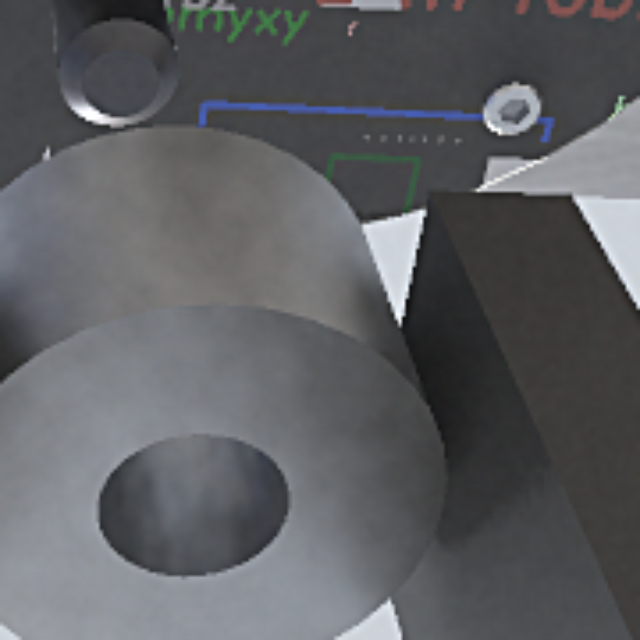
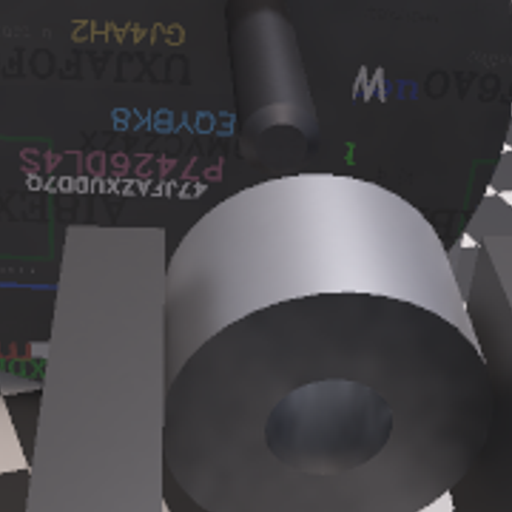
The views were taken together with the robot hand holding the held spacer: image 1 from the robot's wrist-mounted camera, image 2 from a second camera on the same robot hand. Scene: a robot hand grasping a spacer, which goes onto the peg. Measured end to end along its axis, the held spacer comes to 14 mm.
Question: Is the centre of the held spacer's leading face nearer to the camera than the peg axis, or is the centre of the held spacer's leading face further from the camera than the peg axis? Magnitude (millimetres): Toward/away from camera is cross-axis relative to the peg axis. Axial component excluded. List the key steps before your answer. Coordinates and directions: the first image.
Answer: The first image: leading end at [159, 308], peg at [120, 84]
The second image: leading end at [307, 299], peg at [281, 147]
Let g be the gap along the axis, d the offset away from the first image's camera, and s the offset to the right in the first image
s ≈ 0.0 mm
In the first image it looks 11.1 mm out along the axis: 0.49 g + 0.87 d = 11.1
In the second image it looks 11.2 mm out along the axis: 0.47 g - 0.88 d - 0.01 s = 11.2
Solving: g = 23.2 mm, d = -0.3 mm
So: Nearer, 0.3 mm
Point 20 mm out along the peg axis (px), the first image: [153, 274]
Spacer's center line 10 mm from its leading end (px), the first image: [182, 445]
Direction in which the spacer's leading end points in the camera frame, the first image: [-0.02, -0.53, 0.85]
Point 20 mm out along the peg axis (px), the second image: [303, 272]
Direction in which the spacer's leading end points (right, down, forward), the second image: [-0.02, -0.53, 0.85]
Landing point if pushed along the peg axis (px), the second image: [281, 149]
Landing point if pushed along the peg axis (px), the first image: [120, 81]
